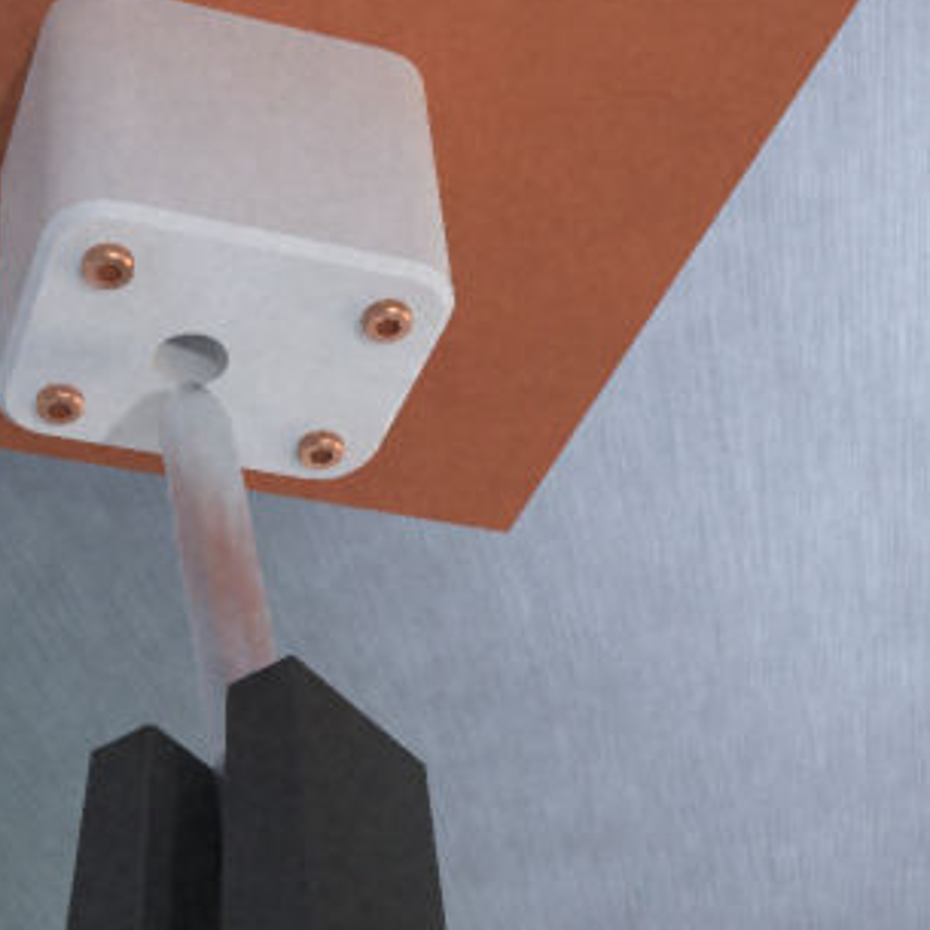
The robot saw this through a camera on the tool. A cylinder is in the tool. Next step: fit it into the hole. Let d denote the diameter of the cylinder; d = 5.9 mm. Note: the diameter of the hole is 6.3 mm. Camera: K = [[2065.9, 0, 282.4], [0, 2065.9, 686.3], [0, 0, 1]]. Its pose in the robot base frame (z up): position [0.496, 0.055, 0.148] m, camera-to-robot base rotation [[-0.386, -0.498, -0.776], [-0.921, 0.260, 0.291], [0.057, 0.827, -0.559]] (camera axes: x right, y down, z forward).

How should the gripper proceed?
Swing the cylinder's back end 5 degrees to the left and 4 degrees further from the camera, pivoting on its tip. Then slide it straight in.
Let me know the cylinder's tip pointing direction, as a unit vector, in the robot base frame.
[-0.03, 0.11, -0.99]
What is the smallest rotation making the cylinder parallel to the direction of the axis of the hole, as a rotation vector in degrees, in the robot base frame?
[-6, -1, 0]
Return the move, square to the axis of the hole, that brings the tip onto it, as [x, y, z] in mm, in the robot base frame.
[0.0, -0.2, 0.0]
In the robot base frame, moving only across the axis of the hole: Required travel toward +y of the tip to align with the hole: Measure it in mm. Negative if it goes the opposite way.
-0.2
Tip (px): (190, 399)
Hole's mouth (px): (190, 360)
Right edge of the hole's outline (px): (228, 358)
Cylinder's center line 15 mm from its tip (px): (214, 534)
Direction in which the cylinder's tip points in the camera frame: [-0.15, -0.78, 0.61]
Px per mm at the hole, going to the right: 12.1
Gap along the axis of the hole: 4.2 mm
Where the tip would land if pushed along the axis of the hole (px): (188, 360)
